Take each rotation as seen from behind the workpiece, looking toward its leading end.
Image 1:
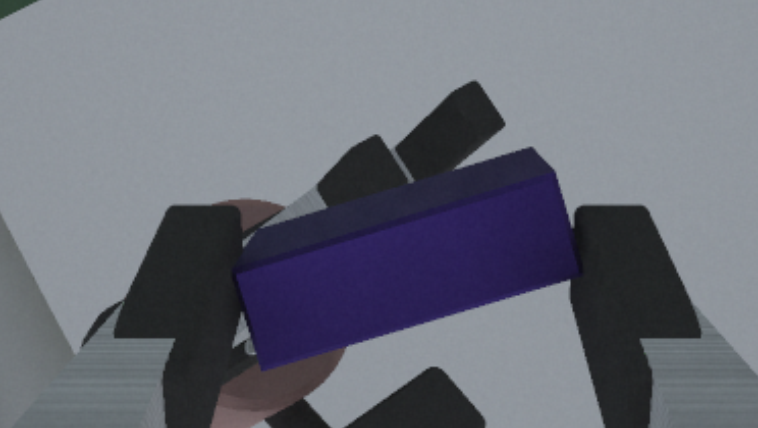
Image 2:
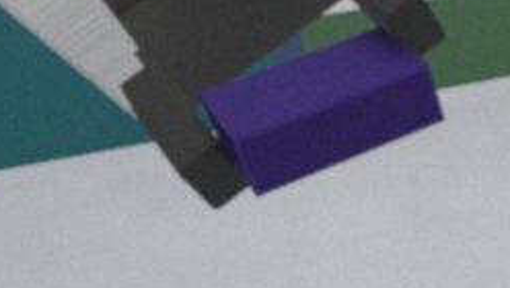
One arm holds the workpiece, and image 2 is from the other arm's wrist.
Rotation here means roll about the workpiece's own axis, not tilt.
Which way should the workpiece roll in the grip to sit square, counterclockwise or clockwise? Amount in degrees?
clockwise, 17 deg
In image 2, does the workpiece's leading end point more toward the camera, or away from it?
toward
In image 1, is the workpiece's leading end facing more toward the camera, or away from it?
away
